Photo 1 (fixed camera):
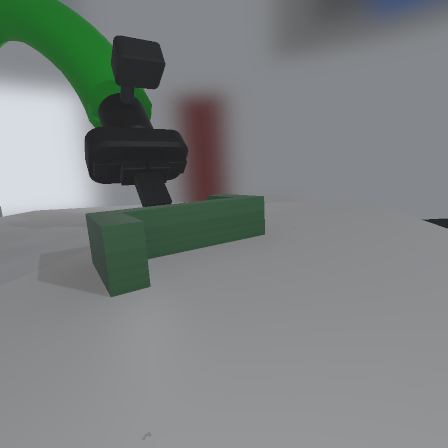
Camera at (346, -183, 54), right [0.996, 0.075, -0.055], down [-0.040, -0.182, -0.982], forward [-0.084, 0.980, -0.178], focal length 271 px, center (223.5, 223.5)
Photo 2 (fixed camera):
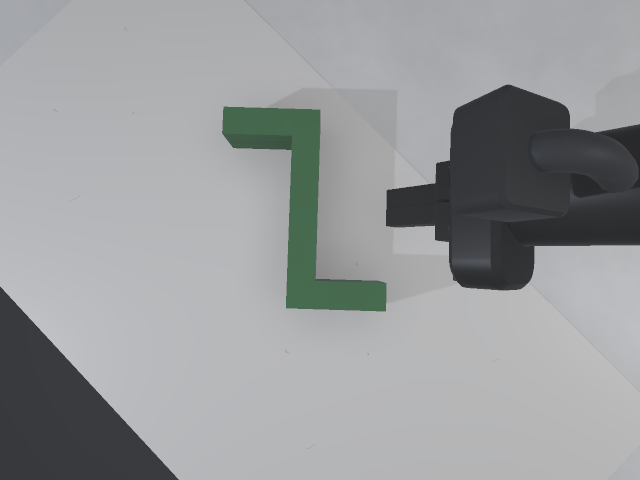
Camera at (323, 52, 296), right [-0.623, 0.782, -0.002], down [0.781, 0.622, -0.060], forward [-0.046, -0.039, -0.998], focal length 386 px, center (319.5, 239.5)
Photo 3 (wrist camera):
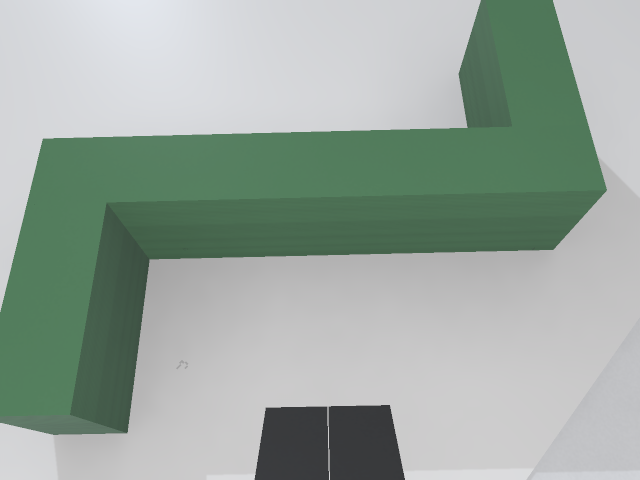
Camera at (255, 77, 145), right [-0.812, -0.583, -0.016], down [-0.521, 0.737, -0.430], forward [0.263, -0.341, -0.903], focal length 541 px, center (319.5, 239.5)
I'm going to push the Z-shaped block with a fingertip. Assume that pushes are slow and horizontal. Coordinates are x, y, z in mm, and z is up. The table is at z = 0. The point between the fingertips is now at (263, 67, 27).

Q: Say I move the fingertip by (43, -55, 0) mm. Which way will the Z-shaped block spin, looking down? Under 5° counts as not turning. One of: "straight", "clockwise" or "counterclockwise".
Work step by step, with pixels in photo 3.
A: The push goes from (328, 429) to (315, 148).
In photo 3, it goes mostly up.
The center of mass is at (316, 198). Projected to the push's height, it's at (315, 178).
The push's line passes through the center of mass.
Pushing up, through the center of mass, slides it with almost no turn.
Answer: straight
